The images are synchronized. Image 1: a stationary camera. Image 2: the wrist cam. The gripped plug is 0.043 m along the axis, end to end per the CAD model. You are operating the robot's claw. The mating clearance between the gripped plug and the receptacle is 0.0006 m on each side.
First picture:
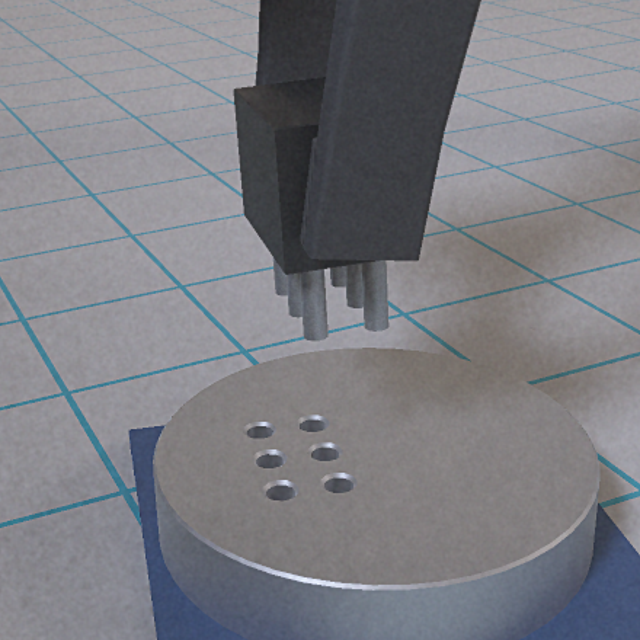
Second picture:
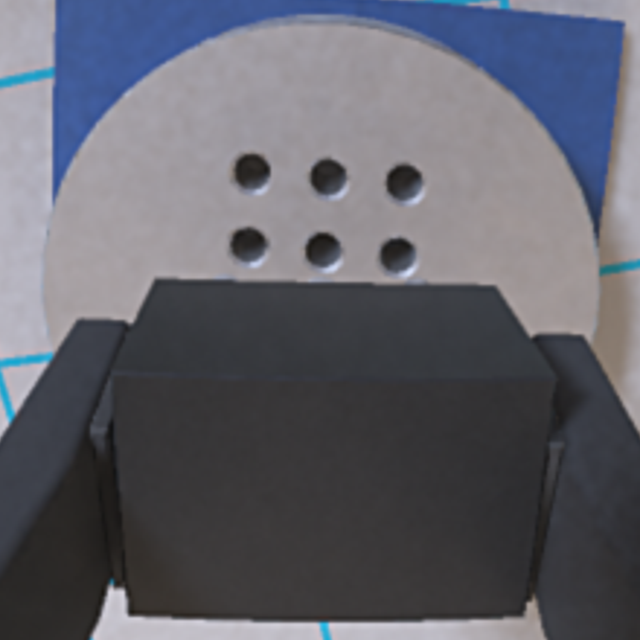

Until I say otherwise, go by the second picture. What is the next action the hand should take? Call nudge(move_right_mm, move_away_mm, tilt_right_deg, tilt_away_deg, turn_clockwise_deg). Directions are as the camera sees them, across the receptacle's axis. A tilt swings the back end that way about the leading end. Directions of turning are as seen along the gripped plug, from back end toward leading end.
nudge(-0.3, -7.5, -2, 2, 2)
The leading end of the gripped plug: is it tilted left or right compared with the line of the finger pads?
Left
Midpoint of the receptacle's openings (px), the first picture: [297, 455]
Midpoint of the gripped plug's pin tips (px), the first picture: [329, 308]
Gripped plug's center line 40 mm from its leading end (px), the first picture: [318, 112]
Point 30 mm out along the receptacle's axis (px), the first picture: [293, 327]
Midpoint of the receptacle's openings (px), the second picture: [325, 215]
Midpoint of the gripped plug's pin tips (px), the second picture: [319, 339]
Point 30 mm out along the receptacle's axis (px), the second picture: [321, 274]
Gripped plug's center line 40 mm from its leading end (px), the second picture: [330, 495]
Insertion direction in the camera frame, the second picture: [-0.01, -0.24, 0.97]
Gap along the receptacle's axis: 33.3 mm
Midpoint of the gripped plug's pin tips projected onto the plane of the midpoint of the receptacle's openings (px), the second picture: [324, 260]
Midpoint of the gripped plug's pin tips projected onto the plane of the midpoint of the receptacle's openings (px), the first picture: [331, 450]
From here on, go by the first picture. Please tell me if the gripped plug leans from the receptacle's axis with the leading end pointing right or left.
Right
